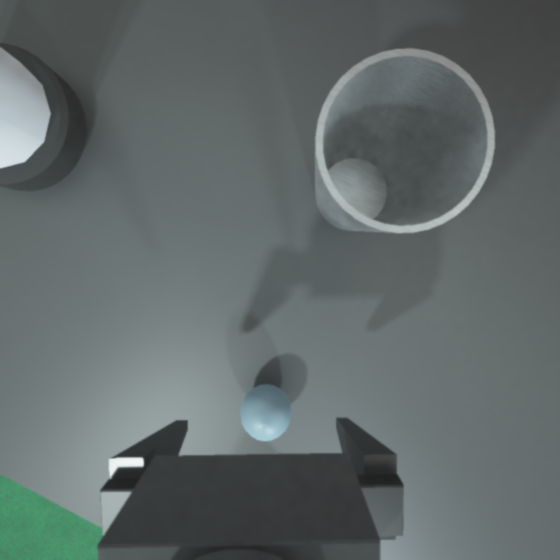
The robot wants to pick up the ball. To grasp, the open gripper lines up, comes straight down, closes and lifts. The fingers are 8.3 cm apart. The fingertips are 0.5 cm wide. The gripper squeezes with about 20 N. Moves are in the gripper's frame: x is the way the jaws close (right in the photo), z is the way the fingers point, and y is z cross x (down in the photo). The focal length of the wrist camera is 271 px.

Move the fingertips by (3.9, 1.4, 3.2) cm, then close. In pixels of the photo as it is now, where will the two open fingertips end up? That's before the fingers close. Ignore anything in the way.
(261, 415) and (383, 413)

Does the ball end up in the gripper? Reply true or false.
false

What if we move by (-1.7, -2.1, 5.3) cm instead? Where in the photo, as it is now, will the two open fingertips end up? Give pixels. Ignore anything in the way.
(187, 356) and (298, 355)

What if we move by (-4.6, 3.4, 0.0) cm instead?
(108, 483) and (255, 480)
